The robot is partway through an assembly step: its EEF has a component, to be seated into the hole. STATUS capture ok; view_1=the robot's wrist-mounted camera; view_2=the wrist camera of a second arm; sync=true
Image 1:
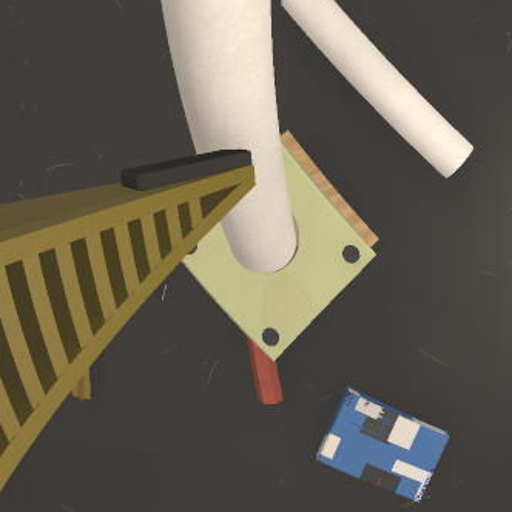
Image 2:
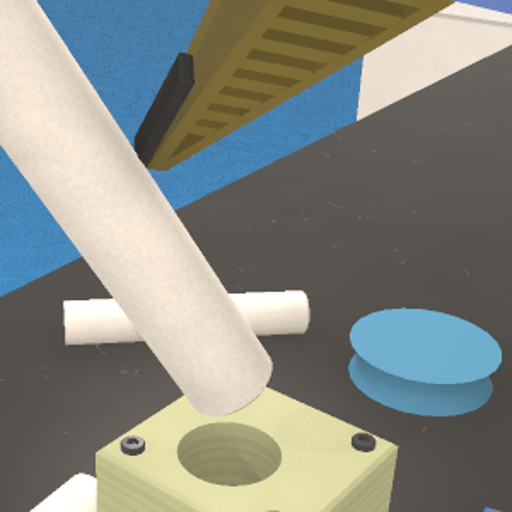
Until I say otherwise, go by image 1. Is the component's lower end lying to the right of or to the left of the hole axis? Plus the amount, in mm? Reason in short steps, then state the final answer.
Leading end at (263, 241), hole at (262, 234)
Gap along the axis ≈ 15.7 mm
Pushed straight in, it lands at (268, 236)
Its miss has a component of 5.7 px to the right
Scale that way ≈ 3.32 px/mm
Offset = 5.7 / 3.32 = 1.7 mm
Final answer: 1.7 mm right

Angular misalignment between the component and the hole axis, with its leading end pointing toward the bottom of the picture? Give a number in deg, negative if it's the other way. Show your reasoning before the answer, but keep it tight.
Leading end at (263, 241)
50 mm back along its center line: (233, 119)
If it were straight, that would be at (237, 267)
The difference has a component of 145.2 px toward the top of the picture
At about 5.57 px/mm, that's 145.2 / 5.57 = 26.1 mm
Its tail end leans asin(26.1 / 50) = 31° that way, so its leading end points toward the bottom of the picture
Final answer: +31

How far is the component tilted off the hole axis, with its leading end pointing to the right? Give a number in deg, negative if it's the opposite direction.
+4

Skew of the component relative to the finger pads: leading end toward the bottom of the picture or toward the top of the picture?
down
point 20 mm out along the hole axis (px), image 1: (255, 240)
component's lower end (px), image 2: (233, 384)
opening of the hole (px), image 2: (229, 452)
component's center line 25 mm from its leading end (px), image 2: (172, 297)
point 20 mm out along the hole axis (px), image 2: (234, 371)
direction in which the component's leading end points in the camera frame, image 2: [0.49, 0.73, 0.48]
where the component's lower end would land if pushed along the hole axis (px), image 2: (230, 447)
